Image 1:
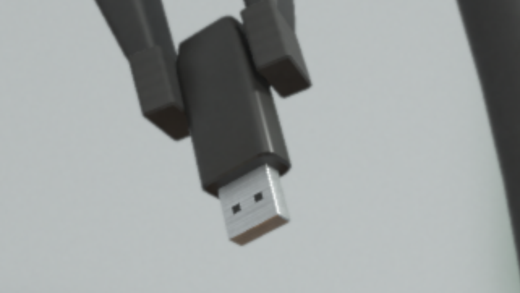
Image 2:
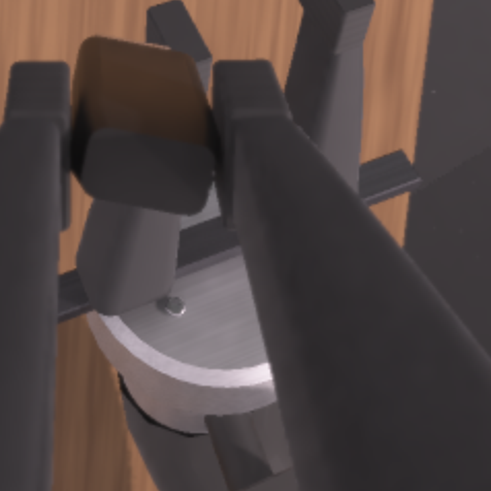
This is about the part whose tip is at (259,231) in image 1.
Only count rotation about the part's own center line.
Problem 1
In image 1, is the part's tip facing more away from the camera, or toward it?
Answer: toward
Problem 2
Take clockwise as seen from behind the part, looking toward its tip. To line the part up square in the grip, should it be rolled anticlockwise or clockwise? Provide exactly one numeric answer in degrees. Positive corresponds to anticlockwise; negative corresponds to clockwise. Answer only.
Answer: 12
